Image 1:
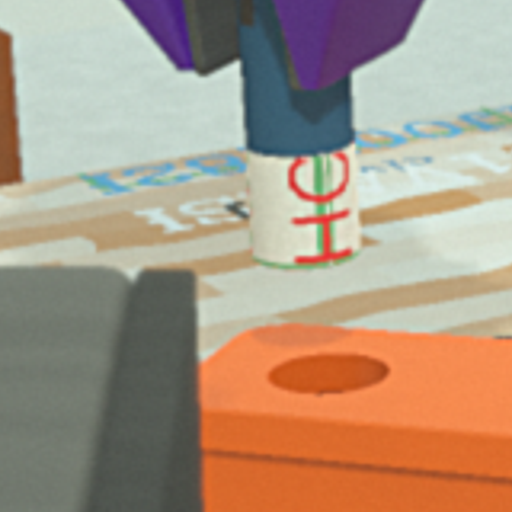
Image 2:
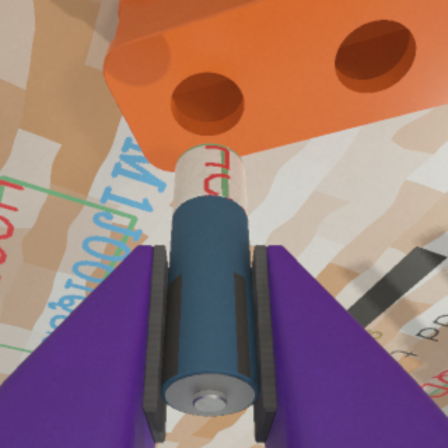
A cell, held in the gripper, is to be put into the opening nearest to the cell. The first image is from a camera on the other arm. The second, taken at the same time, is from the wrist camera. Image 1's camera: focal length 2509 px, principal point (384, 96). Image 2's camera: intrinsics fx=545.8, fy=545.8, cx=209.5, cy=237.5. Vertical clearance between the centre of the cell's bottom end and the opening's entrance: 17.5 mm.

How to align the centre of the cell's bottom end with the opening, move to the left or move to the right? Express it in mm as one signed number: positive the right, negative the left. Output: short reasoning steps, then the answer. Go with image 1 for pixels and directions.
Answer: Tip at (306, 255), opening at (328, 373)
Gap along the axis ≈ 17.5 mm
Pushed straight in, it lands at (313, 382)
Its miss has a component of 15.9 px to the left
Scale that way ≈ 7.51 px/mm
Offset = 15.9 / 7.51 = 2.1 mm
=> 2.1

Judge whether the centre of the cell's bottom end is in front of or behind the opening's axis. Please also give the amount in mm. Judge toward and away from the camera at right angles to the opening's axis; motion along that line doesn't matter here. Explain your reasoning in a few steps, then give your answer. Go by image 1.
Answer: Image 1: tip at (306, 255), opening at (328, 373)
Image 2: tip at (210, 170), opening at (207, 105)
Let g be the gap along the axis, d the offset away from image 1's camera, and s the offset to the right in image 1
s ≈ -2.1 mm
In image 1 it looks 15.5 mm out along the axis: 0.94 g + 0.33 d = 15.5
In image 2 it looks 12.9 mm out along the axis: 0.55 g - 0.63 d - 0.55 s = 12.9
Solving: g = 17.6 mm, d = -3.3 mm
=> 3.3 mm in front
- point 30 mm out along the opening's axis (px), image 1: (317, 156)
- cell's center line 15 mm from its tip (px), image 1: (300, 144)
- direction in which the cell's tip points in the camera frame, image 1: [0.05, 0.97, 0.23]
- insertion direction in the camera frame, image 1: [0.04, 0.97, 0.22]
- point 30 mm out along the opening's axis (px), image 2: (207, 197)
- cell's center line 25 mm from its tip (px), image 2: (210, 263)
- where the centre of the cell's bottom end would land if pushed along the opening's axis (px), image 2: (210, 120)
